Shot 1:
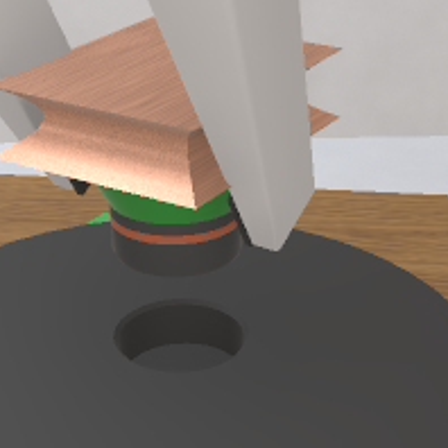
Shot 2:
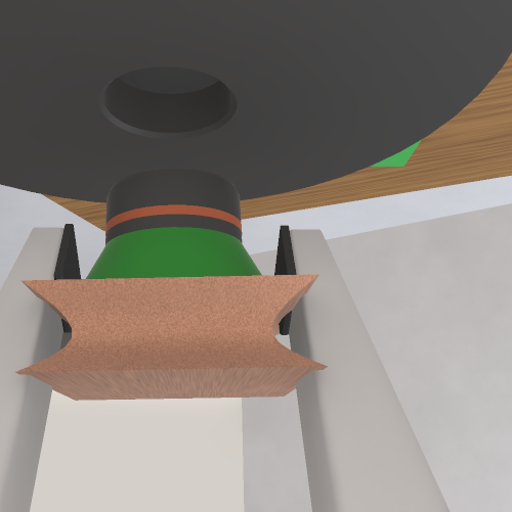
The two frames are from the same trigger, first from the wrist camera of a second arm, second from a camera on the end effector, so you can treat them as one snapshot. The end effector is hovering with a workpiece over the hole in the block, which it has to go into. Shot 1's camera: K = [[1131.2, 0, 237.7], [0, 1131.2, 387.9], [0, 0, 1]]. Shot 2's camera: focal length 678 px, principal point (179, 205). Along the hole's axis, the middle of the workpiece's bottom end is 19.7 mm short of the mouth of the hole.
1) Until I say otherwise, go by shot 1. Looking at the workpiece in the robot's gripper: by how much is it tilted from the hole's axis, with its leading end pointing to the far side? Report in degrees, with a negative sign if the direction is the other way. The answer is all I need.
-3
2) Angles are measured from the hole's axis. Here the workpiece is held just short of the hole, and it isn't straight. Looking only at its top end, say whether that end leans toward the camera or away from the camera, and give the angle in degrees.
Away from the camera, 3°
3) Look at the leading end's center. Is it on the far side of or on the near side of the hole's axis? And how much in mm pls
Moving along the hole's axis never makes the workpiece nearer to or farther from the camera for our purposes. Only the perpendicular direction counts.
Far side, 2.4 mm
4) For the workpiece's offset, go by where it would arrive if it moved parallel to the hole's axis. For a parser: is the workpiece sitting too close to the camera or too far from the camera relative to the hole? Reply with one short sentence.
It is too far from the camera.
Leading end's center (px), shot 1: (177, 248)
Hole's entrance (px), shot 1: (181, 333)
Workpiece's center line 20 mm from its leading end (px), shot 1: (174, 158)
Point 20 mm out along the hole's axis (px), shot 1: (178, 252)
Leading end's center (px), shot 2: (173, 193)
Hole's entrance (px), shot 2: (168, 106)
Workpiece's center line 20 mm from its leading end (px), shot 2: (174, 288)
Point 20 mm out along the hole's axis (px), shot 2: (166, 191)
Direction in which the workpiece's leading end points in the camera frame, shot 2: [-0.02, -0.94, 0.35]
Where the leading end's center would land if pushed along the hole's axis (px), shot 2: (174, 110)
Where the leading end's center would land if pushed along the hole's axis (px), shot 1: (181, 327)
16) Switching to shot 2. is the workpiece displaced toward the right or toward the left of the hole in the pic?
toward the right
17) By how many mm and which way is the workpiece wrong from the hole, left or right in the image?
1.5 mm right
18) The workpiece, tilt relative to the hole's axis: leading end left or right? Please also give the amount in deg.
Left, 2°
